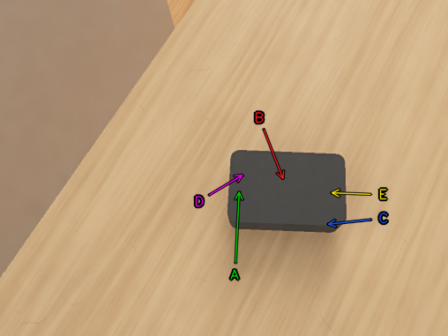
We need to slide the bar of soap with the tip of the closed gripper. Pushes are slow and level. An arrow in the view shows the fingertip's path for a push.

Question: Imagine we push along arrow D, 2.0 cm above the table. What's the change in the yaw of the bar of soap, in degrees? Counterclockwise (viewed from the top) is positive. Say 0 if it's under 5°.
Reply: -12
